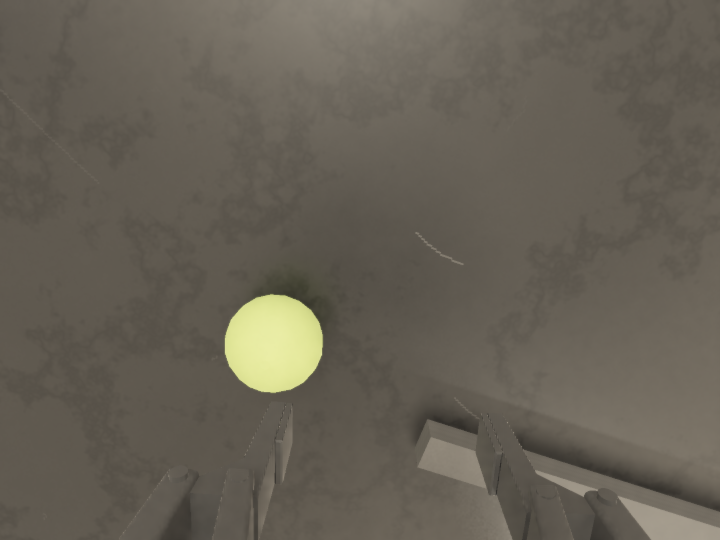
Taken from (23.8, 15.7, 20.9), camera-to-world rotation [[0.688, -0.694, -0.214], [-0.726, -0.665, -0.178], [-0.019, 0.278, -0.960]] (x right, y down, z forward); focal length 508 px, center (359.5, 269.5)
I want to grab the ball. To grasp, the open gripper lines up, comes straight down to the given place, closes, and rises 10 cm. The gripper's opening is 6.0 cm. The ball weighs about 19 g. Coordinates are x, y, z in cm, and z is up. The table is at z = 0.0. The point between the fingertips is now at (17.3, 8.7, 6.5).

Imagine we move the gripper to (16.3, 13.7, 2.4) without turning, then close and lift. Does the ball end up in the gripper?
No

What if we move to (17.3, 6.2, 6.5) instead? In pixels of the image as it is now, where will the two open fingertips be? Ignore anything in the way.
(349, 467) and (529, 477)

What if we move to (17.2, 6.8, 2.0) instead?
(341, 390) and (485, 397)

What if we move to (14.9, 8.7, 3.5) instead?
(263, 418) and (416, 426)

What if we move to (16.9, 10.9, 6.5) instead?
(233, 389) and (421, 399)

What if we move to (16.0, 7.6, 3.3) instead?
(304, 414) and (455, 422)

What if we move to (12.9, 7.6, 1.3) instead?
(263, 433) and (398, 440)

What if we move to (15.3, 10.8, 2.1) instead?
(238, 362) and (385, 369)
